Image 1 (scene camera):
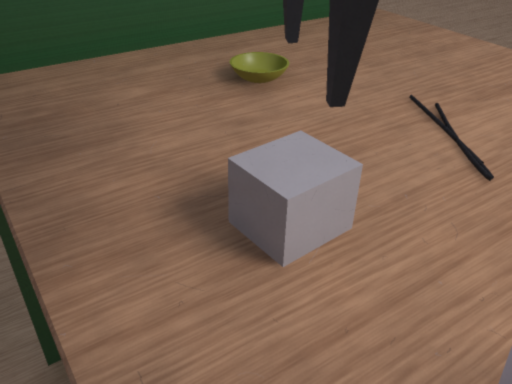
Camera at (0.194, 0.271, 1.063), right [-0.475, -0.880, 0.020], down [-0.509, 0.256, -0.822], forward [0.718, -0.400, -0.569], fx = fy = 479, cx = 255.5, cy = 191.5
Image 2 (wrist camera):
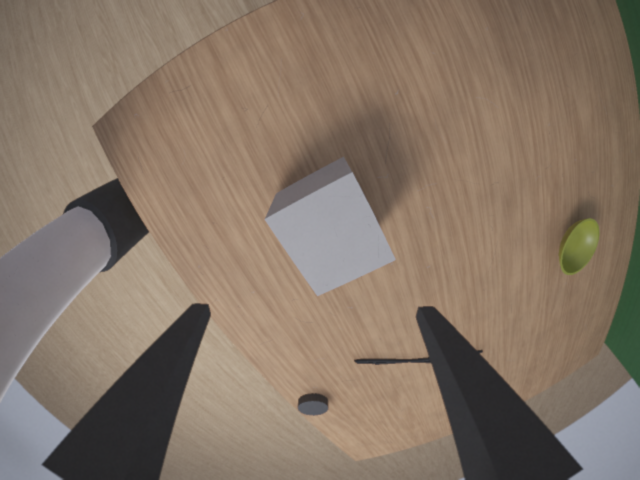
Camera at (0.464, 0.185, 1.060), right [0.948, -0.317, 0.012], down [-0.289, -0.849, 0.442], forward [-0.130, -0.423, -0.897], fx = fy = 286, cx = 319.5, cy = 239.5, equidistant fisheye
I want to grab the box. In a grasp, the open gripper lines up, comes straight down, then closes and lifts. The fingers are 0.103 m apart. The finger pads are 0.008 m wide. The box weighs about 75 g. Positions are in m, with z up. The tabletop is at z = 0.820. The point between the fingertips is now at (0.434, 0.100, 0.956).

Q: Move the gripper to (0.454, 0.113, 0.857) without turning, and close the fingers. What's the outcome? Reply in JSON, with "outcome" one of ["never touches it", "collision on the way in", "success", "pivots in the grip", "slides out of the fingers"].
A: {"outcome": "success"}
